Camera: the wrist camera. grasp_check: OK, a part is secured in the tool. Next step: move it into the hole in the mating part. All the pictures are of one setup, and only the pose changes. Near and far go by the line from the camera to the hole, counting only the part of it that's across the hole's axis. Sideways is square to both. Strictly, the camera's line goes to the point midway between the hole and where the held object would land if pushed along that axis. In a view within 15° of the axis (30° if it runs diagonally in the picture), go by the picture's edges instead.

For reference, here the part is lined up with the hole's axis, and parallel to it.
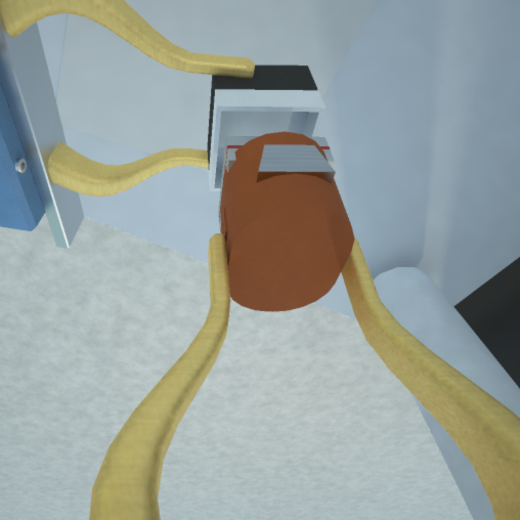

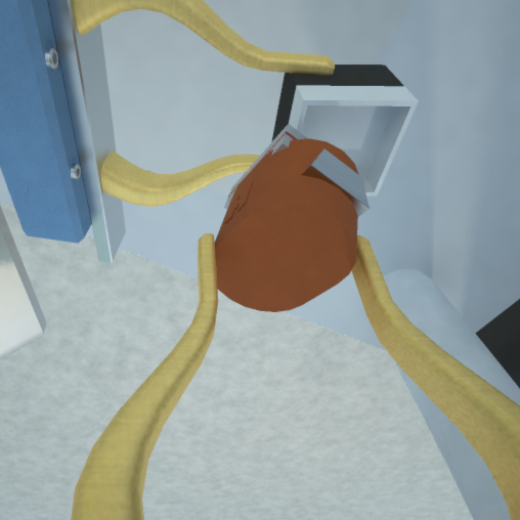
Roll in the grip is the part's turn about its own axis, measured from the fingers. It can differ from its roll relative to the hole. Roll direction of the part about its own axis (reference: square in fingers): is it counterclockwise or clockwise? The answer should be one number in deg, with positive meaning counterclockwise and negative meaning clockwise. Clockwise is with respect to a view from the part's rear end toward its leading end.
-29
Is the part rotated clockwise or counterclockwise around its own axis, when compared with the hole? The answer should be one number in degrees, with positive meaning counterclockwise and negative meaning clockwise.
-29
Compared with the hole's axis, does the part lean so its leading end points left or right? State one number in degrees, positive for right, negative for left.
16
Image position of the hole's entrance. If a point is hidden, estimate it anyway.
(343, 152)
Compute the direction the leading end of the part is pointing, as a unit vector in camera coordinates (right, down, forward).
[0.31, -0.70, 0.64]

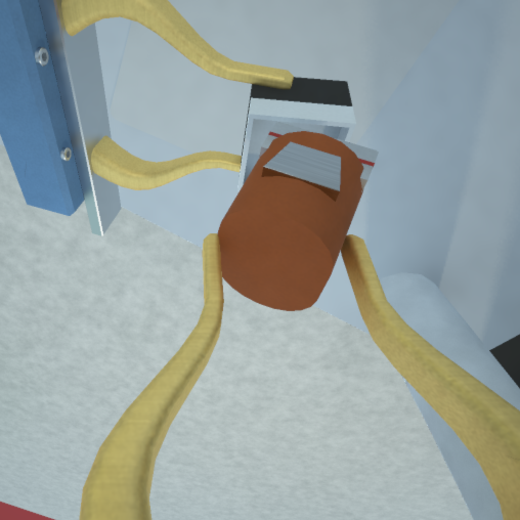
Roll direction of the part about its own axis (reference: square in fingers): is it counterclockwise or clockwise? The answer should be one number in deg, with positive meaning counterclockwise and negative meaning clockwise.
3
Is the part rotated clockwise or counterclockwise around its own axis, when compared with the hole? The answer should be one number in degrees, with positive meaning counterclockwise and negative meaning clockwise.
0
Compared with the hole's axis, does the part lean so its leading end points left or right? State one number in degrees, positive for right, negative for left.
20
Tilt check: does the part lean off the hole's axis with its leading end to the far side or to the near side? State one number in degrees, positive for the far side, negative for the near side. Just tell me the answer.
-2
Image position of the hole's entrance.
(290, 162)
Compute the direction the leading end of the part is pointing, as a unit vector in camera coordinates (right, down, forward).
[0.46, -0.76, 0.46]

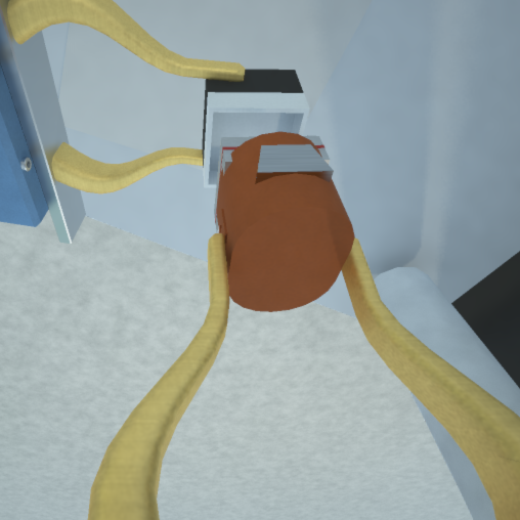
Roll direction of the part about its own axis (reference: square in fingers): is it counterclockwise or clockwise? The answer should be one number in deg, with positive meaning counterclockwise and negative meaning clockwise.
0
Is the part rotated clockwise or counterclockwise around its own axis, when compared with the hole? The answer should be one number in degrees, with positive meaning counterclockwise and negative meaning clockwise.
0
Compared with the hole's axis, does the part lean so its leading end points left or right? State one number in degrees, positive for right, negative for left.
-3
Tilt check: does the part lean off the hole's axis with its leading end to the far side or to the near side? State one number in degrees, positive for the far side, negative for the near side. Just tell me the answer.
-1
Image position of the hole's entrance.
(252, 151)
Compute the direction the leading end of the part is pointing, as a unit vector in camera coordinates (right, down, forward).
[-0.04, -0.78, 0.63]

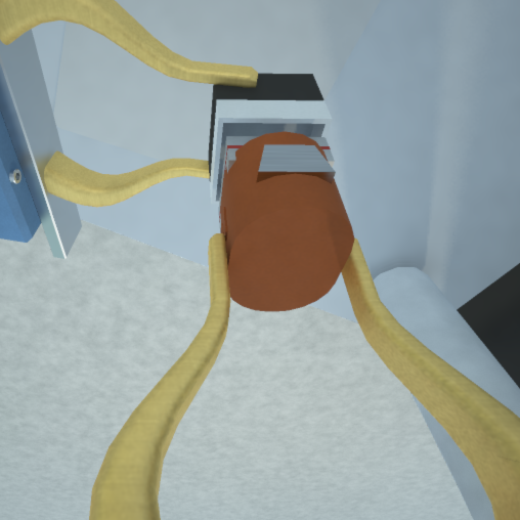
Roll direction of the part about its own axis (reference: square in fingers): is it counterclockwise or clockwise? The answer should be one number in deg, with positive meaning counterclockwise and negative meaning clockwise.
0
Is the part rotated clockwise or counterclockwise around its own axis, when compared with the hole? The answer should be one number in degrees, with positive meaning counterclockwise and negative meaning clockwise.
0
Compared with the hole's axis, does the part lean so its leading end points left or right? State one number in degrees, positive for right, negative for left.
0
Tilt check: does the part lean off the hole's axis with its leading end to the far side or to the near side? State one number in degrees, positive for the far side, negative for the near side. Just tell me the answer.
0
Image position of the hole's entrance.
(265, 165)
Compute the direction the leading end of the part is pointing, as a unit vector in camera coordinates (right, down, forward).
[0.01, -0.78, 0.63]

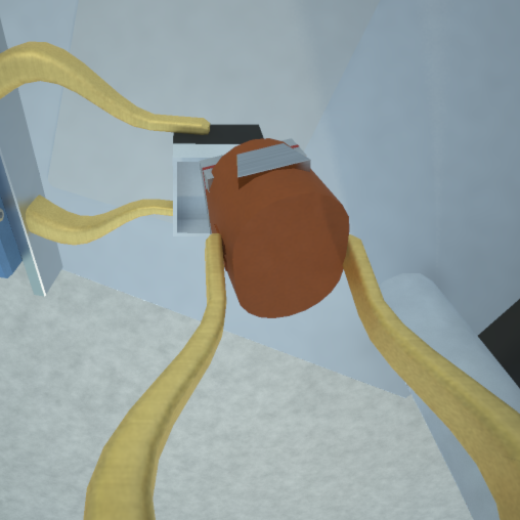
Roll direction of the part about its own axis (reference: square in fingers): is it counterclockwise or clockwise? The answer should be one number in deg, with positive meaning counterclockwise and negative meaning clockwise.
10
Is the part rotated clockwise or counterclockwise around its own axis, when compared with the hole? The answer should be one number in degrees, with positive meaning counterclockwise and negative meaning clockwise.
10
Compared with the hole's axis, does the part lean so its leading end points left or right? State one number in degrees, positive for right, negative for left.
-10
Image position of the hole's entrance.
(218, 200)
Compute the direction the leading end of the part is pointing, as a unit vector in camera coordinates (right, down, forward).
[-0.17, -0.66, 0.73]

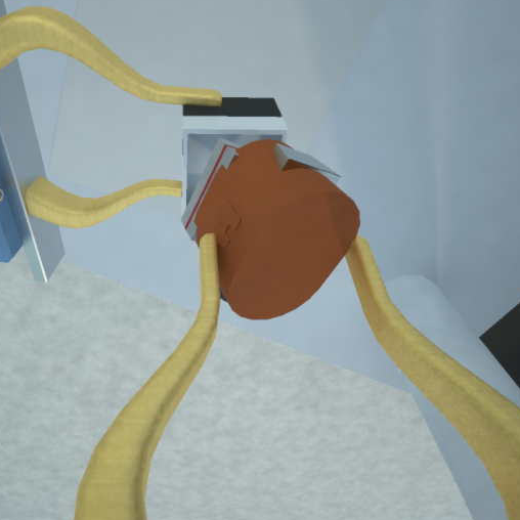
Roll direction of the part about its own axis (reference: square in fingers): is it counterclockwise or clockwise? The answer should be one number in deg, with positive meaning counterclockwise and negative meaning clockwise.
-23
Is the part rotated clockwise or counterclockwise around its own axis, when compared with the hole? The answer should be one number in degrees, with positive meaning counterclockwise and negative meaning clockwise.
-24
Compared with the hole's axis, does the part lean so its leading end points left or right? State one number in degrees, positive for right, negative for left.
-17
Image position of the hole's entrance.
(230, 176)
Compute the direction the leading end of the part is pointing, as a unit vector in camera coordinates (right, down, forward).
[-0.29, -0.64, 0.72]

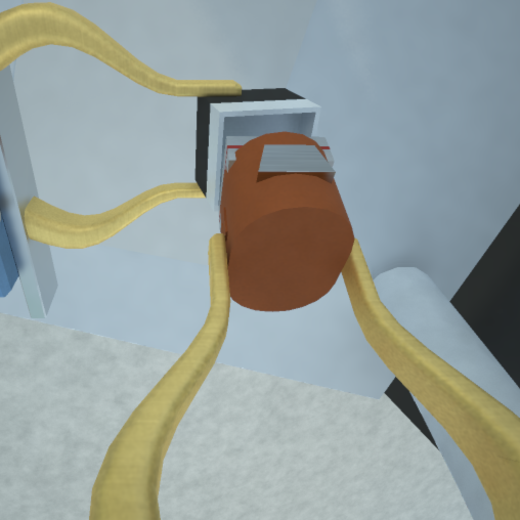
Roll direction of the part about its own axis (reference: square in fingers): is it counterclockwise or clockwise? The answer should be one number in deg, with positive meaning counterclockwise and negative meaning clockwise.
0
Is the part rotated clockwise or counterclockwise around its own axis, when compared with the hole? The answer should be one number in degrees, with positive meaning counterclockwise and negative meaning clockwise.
1
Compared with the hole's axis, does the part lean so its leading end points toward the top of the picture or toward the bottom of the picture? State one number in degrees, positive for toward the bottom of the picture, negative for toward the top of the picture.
-19
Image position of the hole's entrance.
(264, 161)
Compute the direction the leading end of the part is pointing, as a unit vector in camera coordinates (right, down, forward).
[0.00, -0.78, 0.63]
